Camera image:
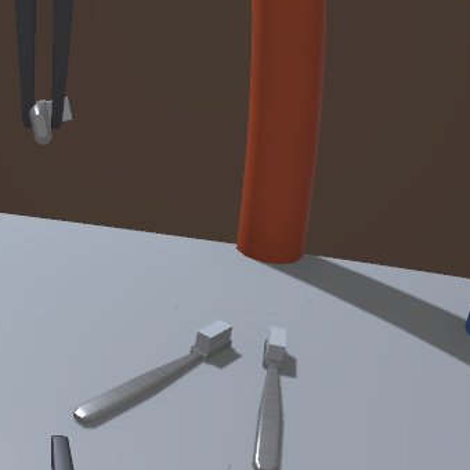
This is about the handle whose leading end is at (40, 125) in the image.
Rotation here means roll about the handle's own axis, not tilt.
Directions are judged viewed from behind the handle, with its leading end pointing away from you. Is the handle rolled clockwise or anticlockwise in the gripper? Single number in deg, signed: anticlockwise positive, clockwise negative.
-13
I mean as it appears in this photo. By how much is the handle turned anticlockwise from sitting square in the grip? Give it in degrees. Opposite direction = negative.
13
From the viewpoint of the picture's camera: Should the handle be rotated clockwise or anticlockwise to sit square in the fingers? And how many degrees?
13° clockwise
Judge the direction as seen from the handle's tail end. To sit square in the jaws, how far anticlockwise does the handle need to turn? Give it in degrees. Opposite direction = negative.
13
